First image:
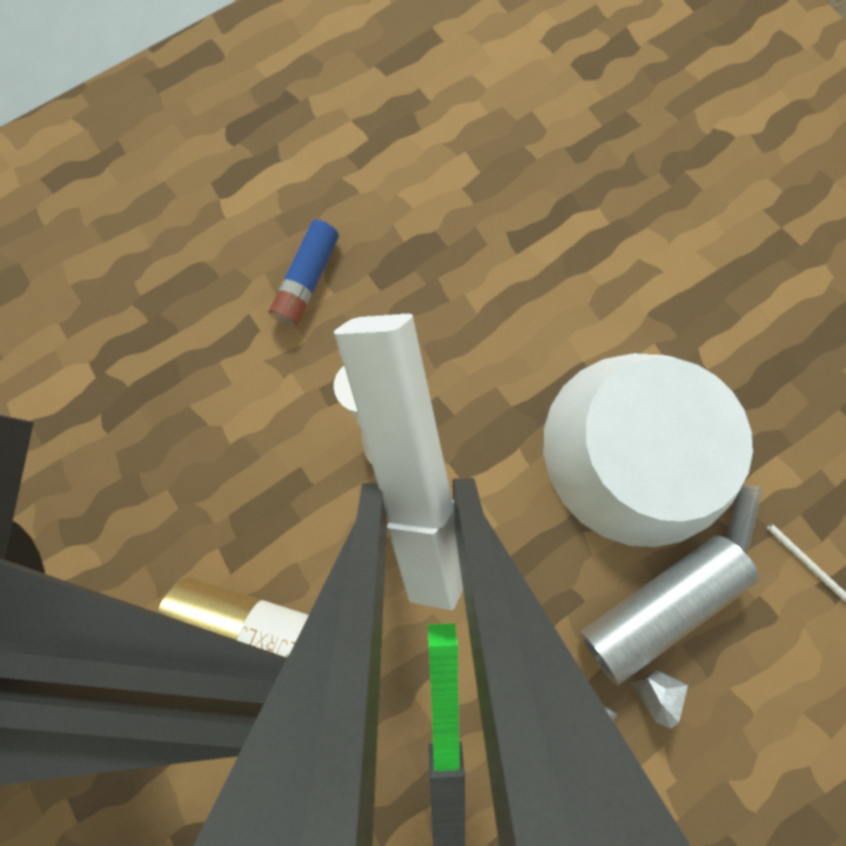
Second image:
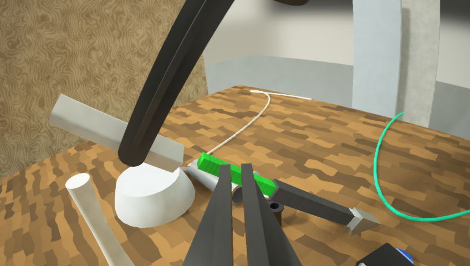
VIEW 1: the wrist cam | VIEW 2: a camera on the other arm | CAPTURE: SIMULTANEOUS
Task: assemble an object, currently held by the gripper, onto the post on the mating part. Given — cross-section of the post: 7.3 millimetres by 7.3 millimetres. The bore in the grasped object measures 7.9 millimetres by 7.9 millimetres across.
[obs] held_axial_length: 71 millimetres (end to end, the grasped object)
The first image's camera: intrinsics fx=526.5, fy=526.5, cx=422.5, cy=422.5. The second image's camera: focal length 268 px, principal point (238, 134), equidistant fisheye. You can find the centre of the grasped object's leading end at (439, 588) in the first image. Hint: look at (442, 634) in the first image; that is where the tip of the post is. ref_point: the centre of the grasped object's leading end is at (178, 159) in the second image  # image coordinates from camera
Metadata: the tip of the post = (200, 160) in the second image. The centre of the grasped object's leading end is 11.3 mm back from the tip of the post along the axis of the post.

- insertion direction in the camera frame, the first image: [0.04, 0.91, 0.42]
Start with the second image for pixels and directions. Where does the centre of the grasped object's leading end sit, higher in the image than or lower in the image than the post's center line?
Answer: lower
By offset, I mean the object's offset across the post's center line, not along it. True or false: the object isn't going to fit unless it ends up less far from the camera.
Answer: True
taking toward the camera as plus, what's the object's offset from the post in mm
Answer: -2 mm
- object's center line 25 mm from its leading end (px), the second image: (136, 142)
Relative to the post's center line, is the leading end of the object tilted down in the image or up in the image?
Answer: up
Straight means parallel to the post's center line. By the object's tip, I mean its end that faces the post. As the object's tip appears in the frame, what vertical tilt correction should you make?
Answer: Tip tilted down
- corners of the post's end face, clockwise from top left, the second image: (202, 151), (203, 158), (197, 168), (197, 162)
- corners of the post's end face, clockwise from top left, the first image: (427, 624), (455, 622), (457, 645), (428, 646)
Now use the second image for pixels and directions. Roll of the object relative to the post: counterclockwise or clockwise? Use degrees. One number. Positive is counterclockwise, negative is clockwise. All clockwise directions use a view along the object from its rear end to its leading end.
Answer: -26.0
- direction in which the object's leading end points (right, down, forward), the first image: [0.20, 0.87, 0.46]
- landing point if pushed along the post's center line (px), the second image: (196, 166)
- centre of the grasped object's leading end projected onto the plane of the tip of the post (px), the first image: (440, 621)
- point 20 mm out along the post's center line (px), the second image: (167, 146)
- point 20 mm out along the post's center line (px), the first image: (440, 573)
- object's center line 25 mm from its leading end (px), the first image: (420, 511)
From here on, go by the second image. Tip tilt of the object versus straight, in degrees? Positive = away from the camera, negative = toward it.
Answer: +9.6°
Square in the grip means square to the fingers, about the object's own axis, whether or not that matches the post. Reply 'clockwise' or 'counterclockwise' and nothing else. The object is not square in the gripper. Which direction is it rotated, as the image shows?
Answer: clockwise
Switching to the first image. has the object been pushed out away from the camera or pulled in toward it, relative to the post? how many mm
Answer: pushed out away from the camera, 4 mm
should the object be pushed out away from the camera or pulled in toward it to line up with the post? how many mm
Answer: pulled in toward the camera, 4 mm
